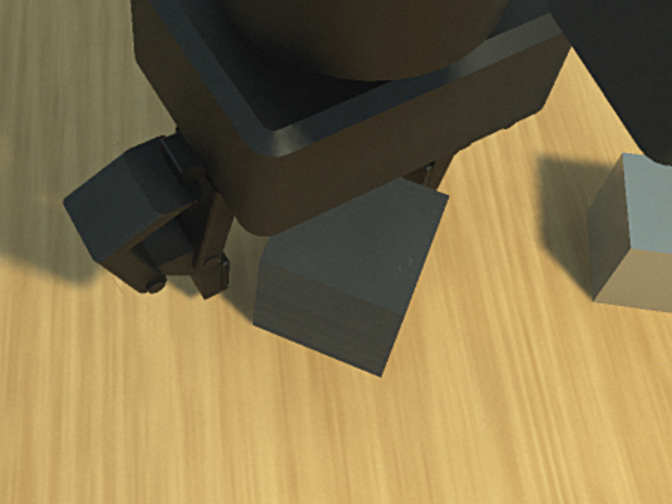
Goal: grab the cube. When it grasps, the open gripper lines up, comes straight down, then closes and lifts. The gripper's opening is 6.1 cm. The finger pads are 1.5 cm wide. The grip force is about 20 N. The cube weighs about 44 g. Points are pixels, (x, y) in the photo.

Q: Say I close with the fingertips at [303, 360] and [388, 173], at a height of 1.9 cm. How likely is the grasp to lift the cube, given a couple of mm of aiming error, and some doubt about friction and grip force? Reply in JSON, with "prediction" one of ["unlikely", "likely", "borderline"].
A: {"prediction": "likely"}
